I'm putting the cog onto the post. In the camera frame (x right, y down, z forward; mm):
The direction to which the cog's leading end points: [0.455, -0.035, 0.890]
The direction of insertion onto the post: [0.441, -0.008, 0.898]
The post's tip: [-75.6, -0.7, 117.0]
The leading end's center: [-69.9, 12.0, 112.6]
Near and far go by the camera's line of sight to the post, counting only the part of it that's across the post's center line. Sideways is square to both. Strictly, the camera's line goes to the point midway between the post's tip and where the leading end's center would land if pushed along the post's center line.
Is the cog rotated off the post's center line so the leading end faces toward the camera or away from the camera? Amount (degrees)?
Toward, 1°
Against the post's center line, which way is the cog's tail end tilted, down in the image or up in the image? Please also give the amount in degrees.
Down, 1°
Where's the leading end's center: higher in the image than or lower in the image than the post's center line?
Lower
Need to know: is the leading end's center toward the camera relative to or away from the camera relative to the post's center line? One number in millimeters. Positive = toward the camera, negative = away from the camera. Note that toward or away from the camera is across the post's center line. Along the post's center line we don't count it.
6.4
